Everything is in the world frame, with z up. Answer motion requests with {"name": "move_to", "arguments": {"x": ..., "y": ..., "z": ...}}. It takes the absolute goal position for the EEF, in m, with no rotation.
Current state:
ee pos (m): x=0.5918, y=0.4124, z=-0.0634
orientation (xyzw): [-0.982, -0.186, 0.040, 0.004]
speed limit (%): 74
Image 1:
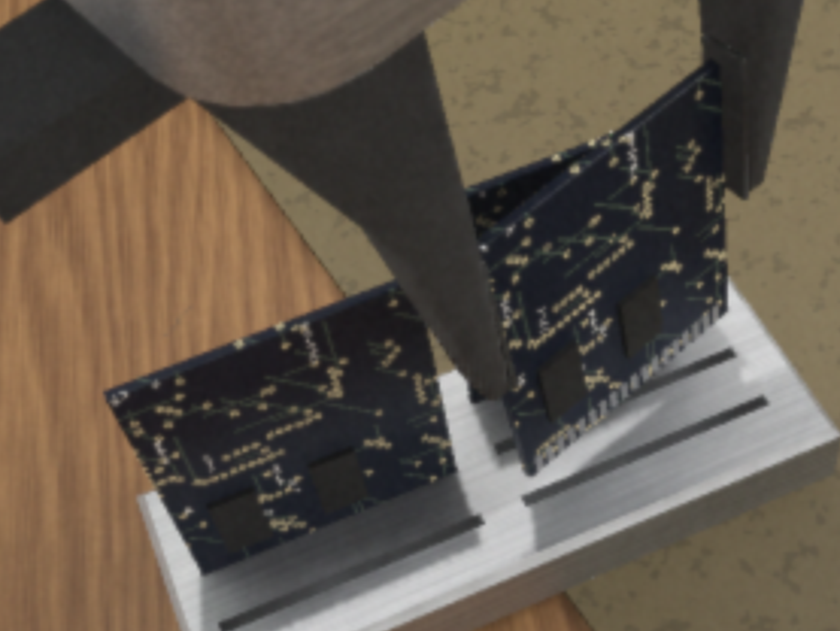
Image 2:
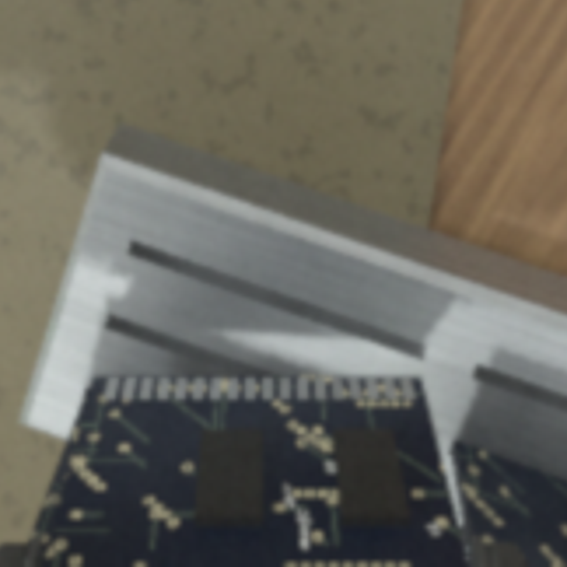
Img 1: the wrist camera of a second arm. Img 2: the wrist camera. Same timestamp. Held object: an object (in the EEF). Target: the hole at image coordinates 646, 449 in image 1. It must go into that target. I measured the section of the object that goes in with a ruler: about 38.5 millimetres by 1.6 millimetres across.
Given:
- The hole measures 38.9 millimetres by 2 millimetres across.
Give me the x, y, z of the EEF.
x=0.5918, y=0.4124, z=-0.0634

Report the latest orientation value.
[-0.982, -0.186, 0.040, 0.004]
